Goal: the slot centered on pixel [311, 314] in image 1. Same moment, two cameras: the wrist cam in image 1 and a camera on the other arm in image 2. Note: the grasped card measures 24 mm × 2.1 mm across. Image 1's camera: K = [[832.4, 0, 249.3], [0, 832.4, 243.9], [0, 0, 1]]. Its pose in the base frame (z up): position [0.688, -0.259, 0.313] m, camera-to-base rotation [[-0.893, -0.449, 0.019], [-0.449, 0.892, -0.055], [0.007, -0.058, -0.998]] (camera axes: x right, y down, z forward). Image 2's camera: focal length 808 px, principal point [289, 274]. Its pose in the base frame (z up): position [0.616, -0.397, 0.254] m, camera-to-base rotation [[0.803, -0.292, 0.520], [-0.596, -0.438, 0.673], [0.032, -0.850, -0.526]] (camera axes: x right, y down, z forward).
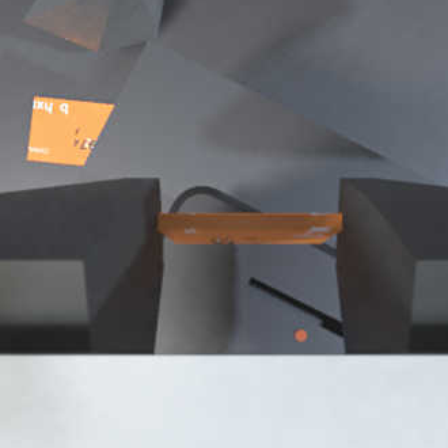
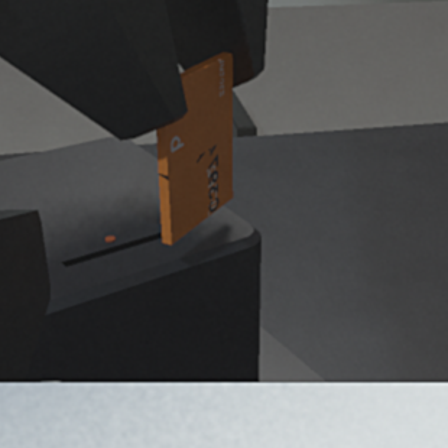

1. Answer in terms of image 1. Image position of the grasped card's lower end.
[248, 237]

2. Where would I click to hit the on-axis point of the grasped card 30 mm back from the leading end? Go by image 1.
[249, 222]

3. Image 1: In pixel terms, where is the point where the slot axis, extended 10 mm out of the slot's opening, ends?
[316, 316]

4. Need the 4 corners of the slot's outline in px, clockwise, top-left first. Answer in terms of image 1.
[251, 276], [377, 340], [371, 352], [245, 289]

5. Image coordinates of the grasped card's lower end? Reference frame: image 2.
[199, 219]

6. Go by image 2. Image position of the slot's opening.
[119, 247]

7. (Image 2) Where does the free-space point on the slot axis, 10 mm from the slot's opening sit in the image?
[115, 204]

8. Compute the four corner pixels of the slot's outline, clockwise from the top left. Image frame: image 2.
[60, 262], [167, 230], [173, 234], [65, 267]

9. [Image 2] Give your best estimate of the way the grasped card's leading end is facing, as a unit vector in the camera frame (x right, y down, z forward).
[-0.03, 0.85, 0.53]

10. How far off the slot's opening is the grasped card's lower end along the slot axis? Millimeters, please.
5.1 mm

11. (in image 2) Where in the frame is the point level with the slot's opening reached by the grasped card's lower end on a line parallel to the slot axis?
[200, 241]

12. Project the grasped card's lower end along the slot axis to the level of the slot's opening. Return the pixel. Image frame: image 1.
[248, 239]

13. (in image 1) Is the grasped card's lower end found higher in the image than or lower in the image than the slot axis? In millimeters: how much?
higher, 13.0 mm

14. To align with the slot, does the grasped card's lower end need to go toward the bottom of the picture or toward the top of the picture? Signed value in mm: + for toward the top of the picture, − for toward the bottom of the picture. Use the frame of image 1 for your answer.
-13.0

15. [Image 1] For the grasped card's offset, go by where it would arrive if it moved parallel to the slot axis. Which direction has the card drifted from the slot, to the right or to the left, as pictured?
It has drifted to the left.

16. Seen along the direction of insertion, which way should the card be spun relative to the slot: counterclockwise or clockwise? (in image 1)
It should be spun clockwise.

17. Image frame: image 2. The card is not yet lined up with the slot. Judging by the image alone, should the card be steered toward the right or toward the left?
Toward the left

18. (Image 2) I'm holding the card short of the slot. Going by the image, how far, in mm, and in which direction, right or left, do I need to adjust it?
16.8 mm, left
